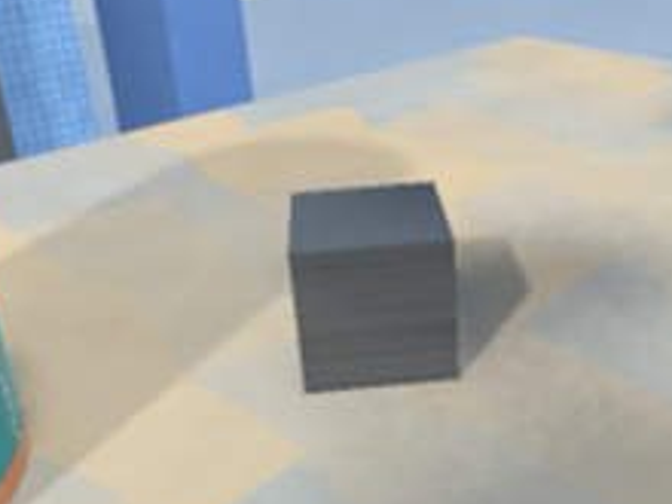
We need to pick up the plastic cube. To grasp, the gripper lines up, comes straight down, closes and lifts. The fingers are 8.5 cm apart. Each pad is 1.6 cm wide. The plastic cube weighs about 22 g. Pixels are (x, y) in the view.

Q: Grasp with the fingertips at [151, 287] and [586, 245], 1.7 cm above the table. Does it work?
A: Yes.
